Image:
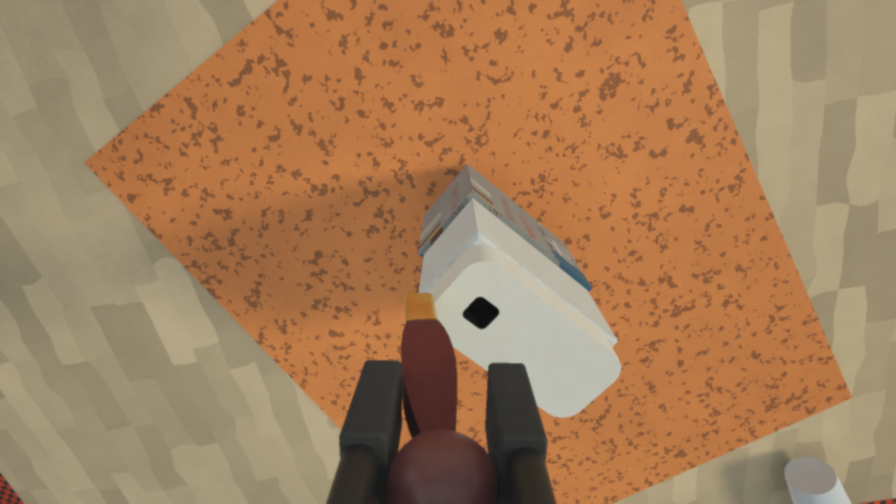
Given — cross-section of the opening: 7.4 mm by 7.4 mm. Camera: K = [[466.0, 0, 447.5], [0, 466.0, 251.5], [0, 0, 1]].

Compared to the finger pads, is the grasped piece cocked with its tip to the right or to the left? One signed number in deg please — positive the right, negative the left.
-7
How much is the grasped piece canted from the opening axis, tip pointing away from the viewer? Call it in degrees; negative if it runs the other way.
-2
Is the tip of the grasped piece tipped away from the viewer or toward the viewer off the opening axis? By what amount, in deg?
toward, 2 degrees
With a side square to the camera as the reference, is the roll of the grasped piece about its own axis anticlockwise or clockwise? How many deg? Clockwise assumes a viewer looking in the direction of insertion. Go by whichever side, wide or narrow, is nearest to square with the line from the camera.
clockwise, 6 degrees
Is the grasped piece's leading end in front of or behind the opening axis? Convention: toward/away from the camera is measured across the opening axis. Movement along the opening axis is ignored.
in front
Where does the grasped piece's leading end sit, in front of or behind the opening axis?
in front
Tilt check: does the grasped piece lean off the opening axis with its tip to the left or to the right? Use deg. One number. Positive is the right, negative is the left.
-7
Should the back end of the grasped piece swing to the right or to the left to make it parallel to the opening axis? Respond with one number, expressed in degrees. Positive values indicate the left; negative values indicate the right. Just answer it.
7
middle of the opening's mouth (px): [480, 313]
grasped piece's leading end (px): [418, 304]
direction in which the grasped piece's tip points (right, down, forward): [-0.12, -0.41, 0.90]
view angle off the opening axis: 30 degrees
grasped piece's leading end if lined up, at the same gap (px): [481, 316]
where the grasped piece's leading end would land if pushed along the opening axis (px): [419, 302]
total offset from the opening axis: 15.9 mm
